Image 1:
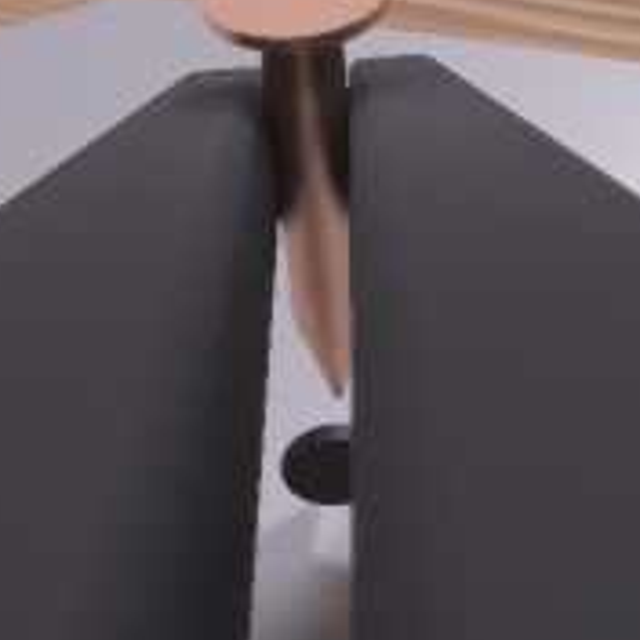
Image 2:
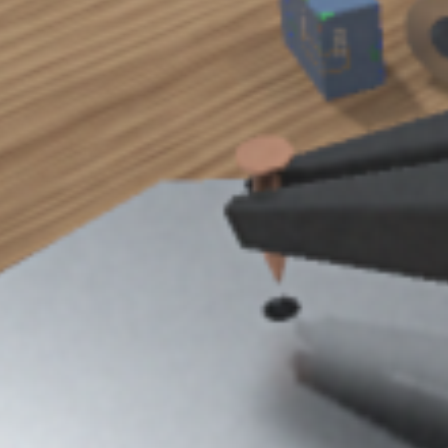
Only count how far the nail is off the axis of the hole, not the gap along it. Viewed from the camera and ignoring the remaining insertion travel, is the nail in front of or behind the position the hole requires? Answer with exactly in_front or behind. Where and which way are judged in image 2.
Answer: behind
